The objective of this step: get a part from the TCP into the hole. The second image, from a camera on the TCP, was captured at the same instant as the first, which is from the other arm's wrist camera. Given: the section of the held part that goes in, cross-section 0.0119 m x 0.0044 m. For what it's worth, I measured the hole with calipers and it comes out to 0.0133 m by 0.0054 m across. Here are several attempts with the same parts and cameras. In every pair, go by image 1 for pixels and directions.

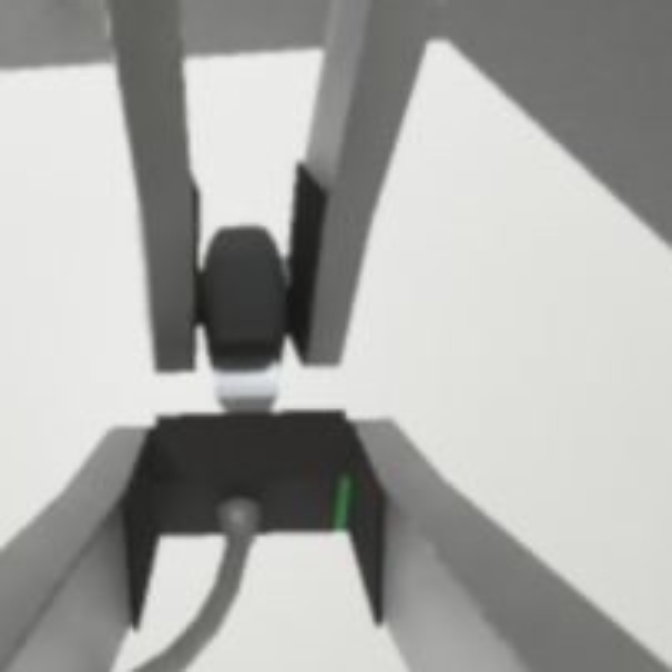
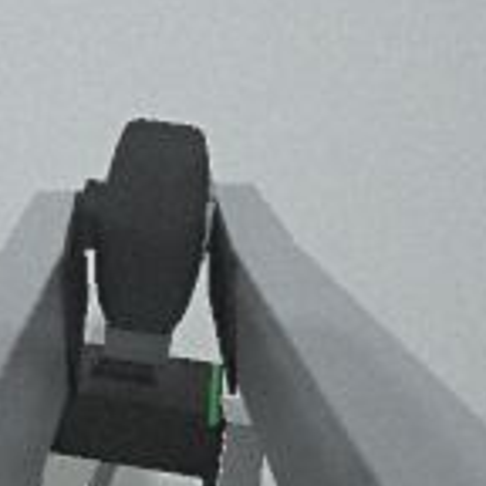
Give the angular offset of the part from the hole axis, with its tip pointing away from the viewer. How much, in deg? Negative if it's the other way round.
2
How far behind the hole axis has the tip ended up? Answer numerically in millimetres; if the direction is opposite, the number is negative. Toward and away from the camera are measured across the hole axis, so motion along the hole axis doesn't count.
-1.4

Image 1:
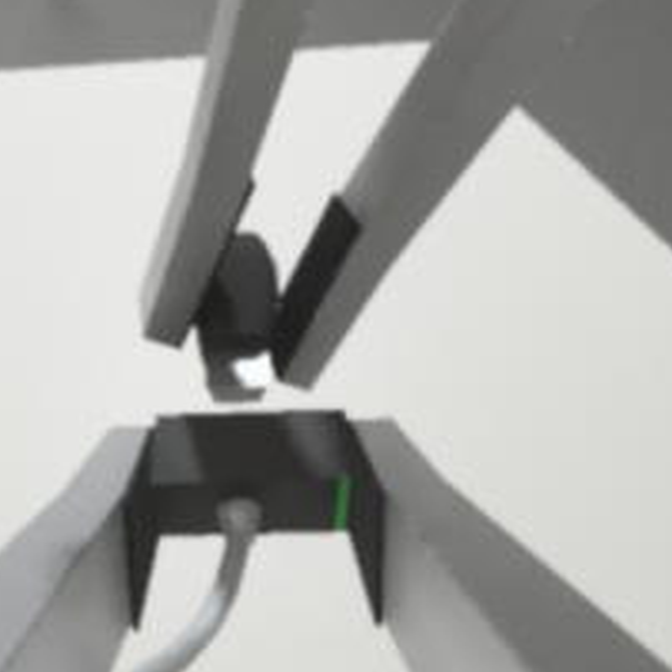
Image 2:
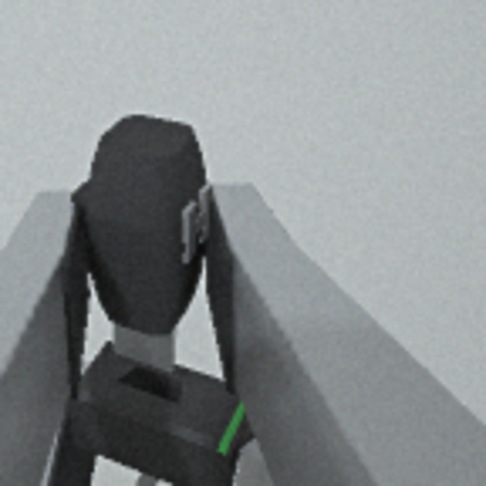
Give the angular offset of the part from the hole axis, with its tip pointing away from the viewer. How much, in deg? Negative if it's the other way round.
-3
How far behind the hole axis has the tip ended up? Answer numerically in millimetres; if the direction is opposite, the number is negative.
-1.7

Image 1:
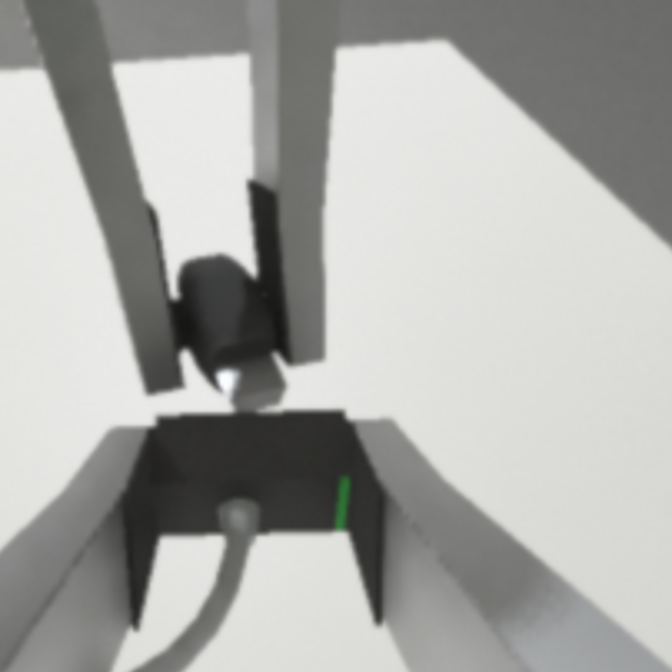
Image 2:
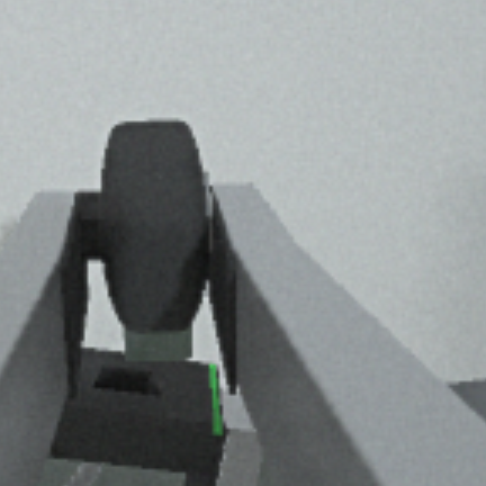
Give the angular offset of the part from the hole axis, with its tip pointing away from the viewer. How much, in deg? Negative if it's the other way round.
-8
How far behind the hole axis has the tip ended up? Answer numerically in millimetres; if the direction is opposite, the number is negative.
0.4

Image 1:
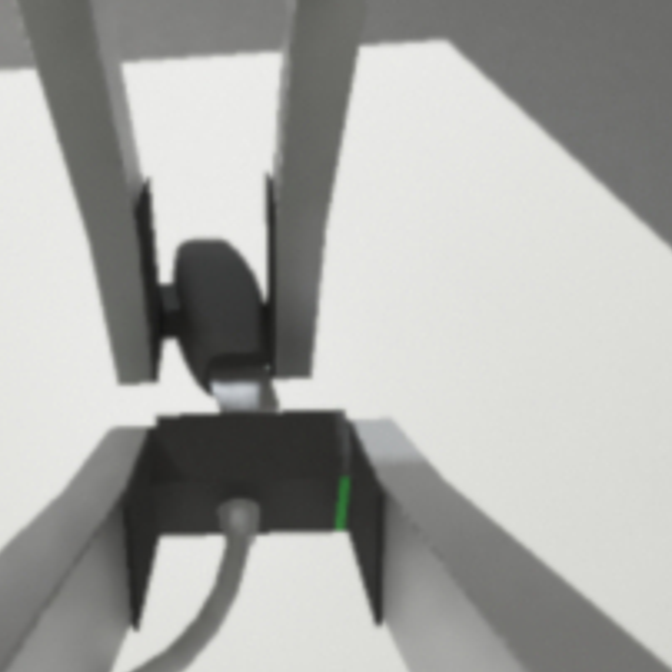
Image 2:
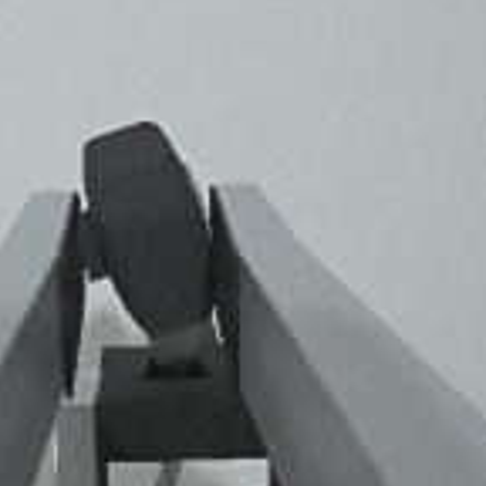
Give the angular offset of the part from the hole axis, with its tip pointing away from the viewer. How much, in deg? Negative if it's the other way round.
2
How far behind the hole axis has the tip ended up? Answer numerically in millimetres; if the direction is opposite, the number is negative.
0.2

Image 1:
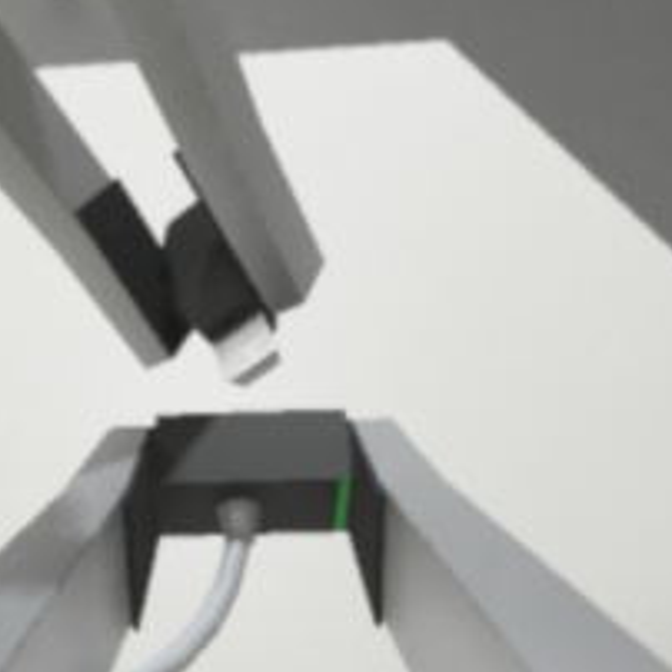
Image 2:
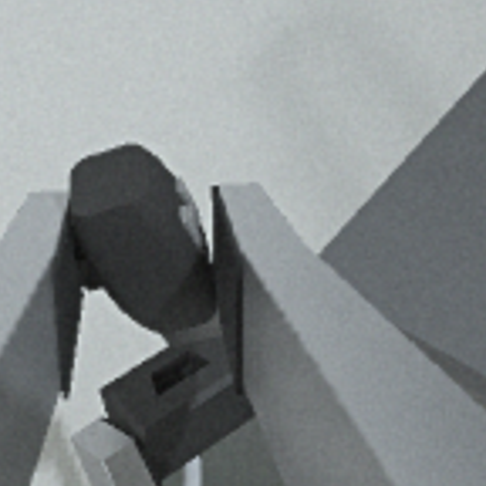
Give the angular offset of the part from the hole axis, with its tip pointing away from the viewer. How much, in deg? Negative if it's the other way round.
1
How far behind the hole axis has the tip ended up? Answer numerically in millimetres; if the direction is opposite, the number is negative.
-4.4

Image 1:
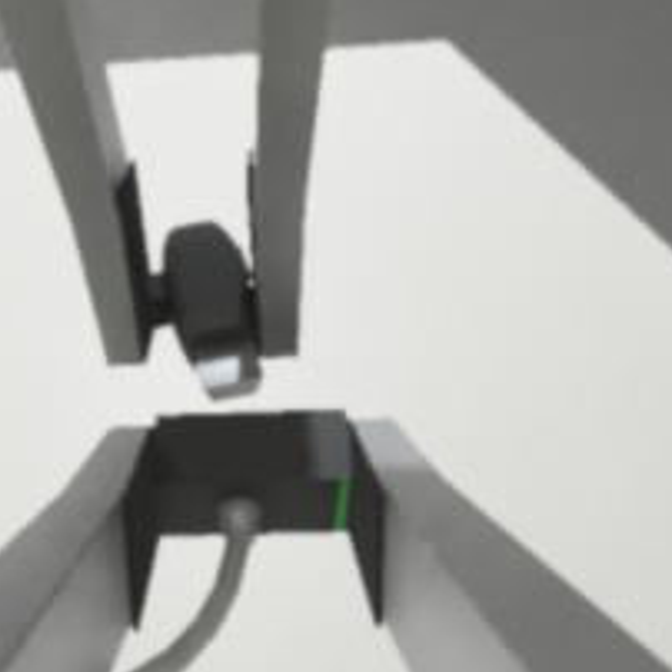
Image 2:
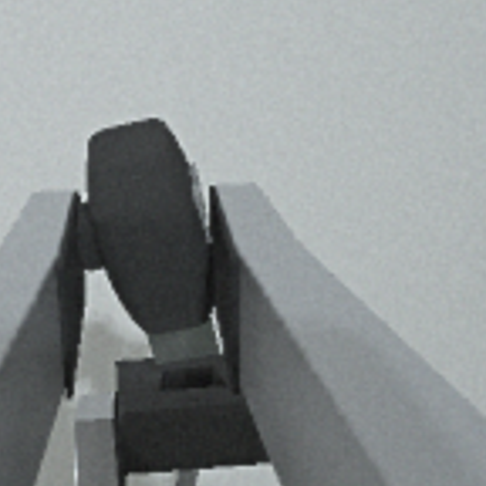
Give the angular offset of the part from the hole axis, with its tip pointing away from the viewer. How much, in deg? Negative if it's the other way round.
0
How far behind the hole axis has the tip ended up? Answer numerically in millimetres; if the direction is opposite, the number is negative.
-2.2
